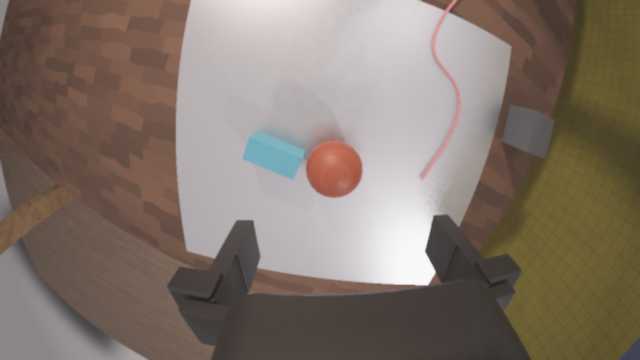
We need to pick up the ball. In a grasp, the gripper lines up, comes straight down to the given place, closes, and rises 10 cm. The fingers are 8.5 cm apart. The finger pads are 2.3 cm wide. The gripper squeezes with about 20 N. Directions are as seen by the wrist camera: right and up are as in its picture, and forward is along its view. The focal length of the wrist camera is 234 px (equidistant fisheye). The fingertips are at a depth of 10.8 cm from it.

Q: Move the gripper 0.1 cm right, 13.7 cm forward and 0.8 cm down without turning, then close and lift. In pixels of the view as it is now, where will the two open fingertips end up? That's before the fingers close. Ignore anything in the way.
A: [292, 214] and [372, 212]

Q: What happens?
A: The fingers miss it, and close on air.
